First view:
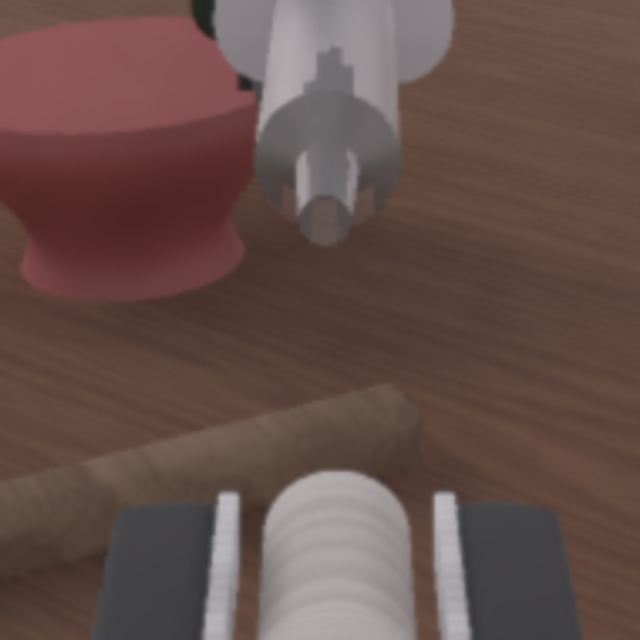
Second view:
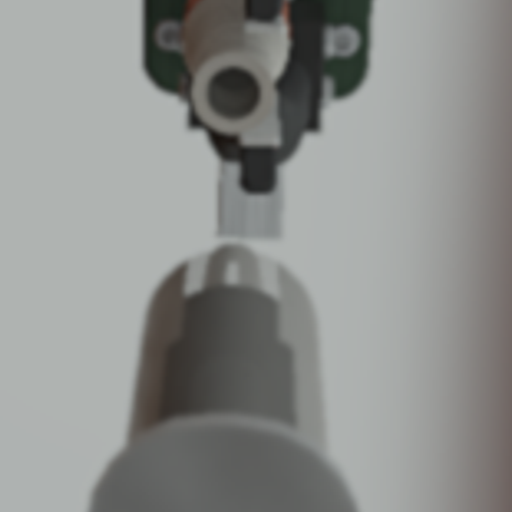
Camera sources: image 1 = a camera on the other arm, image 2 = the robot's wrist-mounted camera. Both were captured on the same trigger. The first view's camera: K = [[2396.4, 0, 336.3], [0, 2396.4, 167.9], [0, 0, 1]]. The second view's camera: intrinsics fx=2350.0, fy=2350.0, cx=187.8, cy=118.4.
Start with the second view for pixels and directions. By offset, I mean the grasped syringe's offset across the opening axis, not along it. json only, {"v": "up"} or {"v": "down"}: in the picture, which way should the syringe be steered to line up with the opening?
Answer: {"v": "up"}
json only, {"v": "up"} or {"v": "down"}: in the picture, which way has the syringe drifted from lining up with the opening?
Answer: {"v": "down"}
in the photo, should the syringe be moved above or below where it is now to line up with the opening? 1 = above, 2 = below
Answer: 1
